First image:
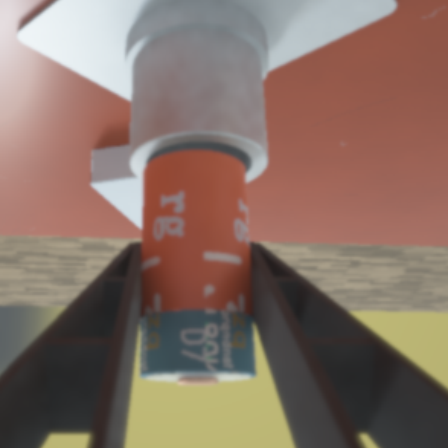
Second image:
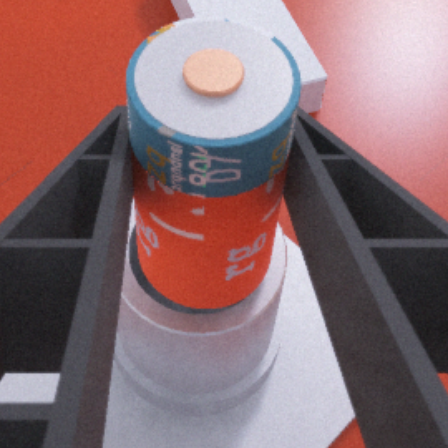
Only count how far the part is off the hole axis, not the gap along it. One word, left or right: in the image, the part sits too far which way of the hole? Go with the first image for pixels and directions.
left
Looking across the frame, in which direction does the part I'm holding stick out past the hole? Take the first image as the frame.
To the left.
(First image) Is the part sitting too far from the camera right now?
No
